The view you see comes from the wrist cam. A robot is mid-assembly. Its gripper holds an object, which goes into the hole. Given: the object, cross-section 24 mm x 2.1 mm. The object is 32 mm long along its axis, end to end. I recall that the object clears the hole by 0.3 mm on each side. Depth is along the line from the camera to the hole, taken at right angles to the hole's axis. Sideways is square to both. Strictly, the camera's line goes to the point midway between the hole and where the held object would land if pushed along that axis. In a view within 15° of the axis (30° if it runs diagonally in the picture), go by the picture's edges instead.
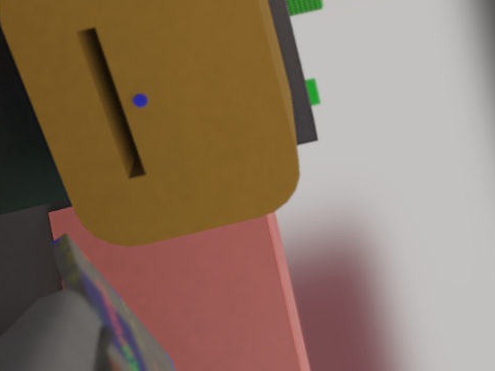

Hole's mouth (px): (112, 106)
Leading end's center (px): (113, 301)
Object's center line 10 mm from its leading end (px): (129, 344)
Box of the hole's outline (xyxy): [75, 27, 146, 179]
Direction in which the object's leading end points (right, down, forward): [-0.47, -0.24, 0.85]
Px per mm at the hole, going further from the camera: 6.1
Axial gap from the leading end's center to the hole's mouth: 23 mm
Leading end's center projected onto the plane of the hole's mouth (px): (137, 205)
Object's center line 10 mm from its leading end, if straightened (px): (99, 357)
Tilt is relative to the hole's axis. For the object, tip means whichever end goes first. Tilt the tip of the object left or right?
Right
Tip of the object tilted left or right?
Left
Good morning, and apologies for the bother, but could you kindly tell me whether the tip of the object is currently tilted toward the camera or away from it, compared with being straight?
Away
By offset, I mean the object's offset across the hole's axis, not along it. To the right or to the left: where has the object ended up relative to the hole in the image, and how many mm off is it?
To the right, 8 mm
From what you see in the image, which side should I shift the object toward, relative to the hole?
The left
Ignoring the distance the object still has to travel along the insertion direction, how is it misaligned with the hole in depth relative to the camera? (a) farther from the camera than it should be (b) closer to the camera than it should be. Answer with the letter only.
a
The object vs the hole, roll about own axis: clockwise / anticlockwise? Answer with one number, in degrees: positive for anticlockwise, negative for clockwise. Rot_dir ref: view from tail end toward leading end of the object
15
